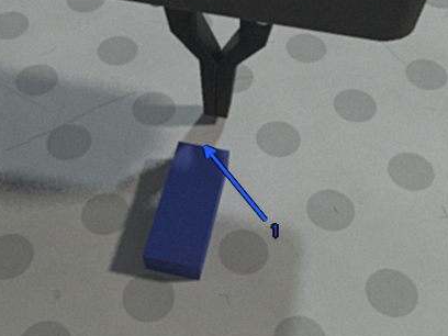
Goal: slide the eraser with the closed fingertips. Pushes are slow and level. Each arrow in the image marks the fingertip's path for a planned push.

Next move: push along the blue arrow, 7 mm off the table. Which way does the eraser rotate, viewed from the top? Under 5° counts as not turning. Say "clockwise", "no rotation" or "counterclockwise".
counterclockwise
